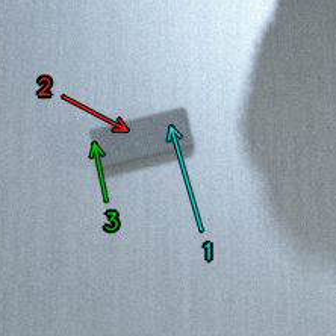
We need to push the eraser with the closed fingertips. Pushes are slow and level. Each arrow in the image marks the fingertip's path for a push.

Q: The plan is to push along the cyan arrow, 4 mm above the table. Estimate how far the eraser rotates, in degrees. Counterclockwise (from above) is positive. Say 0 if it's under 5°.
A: 37
